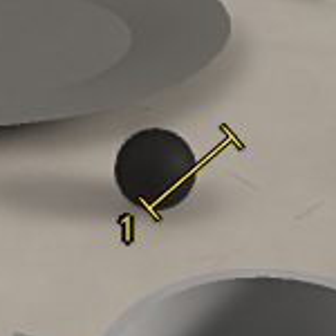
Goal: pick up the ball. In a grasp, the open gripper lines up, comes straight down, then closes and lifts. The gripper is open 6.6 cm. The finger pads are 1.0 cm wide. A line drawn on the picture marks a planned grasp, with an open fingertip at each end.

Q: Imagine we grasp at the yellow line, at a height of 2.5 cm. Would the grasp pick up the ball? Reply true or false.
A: false
